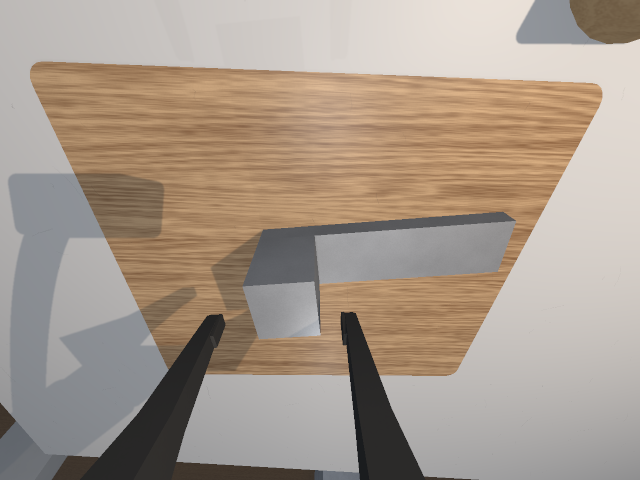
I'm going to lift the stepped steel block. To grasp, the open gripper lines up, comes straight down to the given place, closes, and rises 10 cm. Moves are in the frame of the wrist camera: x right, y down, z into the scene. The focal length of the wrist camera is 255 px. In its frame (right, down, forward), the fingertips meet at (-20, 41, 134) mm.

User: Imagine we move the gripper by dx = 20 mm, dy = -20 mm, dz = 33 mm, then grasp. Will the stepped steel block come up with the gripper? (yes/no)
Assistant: no
